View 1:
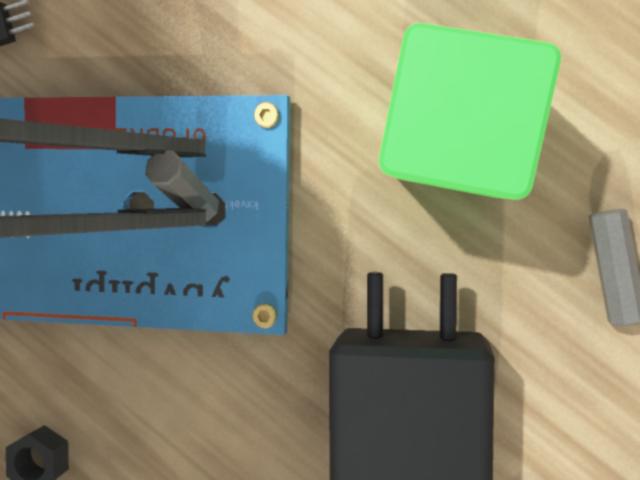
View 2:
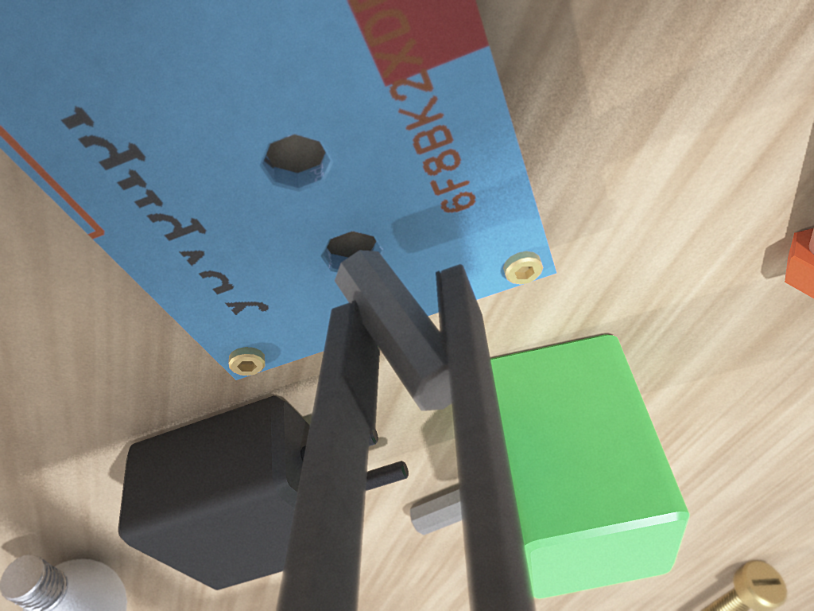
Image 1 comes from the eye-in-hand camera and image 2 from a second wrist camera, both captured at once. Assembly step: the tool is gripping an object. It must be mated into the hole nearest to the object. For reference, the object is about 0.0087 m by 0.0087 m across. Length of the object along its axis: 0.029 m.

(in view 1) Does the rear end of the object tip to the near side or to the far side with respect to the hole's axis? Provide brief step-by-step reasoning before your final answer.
Tip at (203, 207)
20 mm back along its center line: (177, 181)
If it were straight, that would be at (175, 209)
The difference has a component of 2.6 px to the near side
At about 3.84 px/mm, that's 2.6 / 3.84 = 0.7 mm
Its rear end leans asin(0.7 / 20) = 2° that way, so its tip points to the far side
Answer: near side
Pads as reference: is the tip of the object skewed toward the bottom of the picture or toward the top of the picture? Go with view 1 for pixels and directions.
down
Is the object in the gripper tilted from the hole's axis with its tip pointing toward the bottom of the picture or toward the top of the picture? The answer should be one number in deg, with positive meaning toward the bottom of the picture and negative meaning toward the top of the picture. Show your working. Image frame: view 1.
Tip at (203, 207)
20 mm back along its center line: (177, 181)
If it were straight, that would be at (175, 209)
The difference has a component of 27.9 px toward the top of the picture
At about 4.07 px/mm, that's 27.9 / 4.07 = 6.9 mm
Its rear end leans asin(6.9 / 20) = 20° that way, so its tip points toward the bottom of the picture
Answer: +20
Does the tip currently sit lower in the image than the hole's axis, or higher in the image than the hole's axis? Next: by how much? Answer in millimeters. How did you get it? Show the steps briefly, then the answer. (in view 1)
Tip at (203, 207), hole at (209, 209)
Gap along the axis ≈ 4.3 mm
Pushed straight in, it lands at (208, 206)
Its miss has a component of 2.8 px toward the top of the picture
Scale that way ≈ 3.54 px/mm
Offset = 2.8 / 3.54 = 0.8 mm
Answer: 0.8 mm higher
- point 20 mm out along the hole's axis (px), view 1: (182, 211)
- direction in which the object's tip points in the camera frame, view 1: [0.15, 0.27, 0.95]
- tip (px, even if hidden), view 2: (359, 270)
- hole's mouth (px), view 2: (352, 254)
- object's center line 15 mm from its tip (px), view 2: (399, 326)
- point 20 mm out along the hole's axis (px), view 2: (364, 347)
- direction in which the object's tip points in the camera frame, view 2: [-0.45, -0.60, 0.66]
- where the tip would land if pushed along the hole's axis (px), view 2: (356, 252)
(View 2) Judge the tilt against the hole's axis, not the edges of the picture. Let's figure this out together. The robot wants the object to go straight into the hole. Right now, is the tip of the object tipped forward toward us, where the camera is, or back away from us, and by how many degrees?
Back away from us, 6 degrees.
